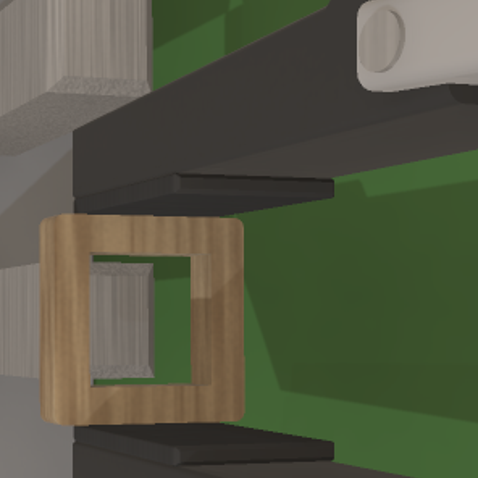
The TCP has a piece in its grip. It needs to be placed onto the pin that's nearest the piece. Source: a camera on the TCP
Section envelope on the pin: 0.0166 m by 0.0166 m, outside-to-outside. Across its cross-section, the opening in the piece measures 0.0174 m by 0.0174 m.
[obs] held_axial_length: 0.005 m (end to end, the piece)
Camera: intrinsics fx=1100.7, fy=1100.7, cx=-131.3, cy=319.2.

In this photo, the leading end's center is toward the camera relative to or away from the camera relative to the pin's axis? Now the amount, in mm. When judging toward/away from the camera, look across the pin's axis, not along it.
0.1 mm away
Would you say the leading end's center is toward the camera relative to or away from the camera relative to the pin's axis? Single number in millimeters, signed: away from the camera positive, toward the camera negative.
0.1
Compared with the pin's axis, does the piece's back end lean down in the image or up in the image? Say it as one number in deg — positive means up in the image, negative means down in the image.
0
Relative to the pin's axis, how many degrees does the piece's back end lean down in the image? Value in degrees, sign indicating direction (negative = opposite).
0
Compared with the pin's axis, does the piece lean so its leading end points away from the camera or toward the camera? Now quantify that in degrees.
0 degrees
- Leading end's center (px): (132, 320)
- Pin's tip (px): (107, 320)
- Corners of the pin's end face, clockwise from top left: (66, 275), (147, 276), (148, 364), (66, 365)
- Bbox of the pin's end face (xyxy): [66, 275, 148, 365]
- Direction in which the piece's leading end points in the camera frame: [-0.24, 0.01, 0.97]
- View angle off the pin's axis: 26 degrees
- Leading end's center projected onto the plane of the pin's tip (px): (108, 320)
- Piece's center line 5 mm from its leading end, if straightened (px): (150, 319)
